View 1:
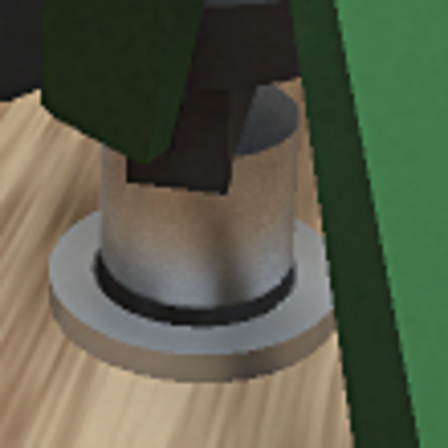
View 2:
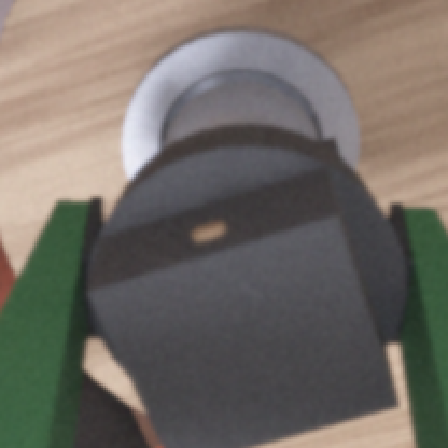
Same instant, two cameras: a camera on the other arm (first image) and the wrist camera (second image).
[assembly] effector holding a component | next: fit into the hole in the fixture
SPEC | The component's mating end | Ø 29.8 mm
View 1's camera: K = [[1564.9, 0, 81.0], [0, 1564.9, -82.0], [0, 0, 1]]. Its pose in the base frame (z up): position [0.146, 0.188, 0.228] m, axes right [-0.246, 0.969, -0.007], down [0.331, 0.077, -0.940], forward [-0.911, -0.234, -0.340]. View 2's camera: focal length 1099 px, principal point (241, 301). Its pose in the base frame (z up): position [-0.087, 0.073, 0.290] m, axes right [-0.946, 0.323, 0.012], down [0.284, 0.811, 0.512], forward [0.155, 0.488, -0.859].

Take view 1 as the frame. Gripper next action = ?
It's lined up and straight, so slide it straight in.
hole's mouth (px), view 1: (194, 267)
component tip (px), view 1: (196, 256)
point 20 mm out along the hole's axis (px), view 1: (196, 152)
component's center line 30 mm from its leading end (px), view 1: (200, 81)
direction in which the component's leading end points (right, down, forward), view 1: [0.00, 0.94, 0.34]
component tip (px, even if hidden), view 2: (241, 154)
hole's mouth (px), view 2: (241, 149)
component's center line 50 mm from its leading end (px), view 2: (246, 286)
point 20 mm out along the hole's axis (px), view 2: (242, 193)
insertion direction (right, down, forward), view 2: [-0.01, -0.51, 0.86]
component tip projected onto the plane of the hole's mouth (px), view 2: (241, 150)
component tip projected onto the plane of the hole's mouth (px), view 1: (195, 267)
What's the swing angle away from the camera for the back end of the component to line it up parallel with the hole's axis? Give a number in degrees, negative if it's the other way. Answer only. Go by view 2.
-0.3
